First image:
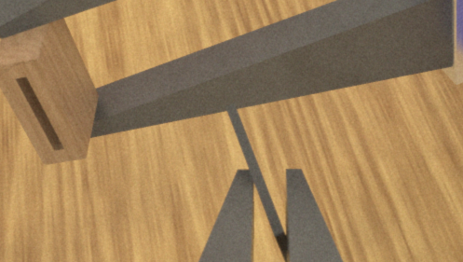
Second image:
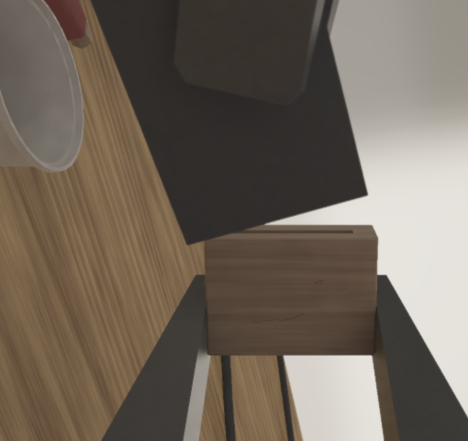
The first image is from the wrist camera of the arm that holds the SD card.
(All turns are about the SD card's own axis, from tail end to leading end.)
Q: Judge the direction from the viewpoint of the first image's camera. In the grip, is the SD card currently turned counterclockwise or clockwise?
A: Counterclockwise
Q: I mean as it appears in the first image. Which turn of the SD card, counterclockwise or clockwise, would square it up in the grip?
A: Clockwise
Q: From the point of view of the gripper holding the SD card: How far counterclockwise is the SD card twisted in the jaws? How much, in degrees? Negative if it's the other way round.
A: 9.3
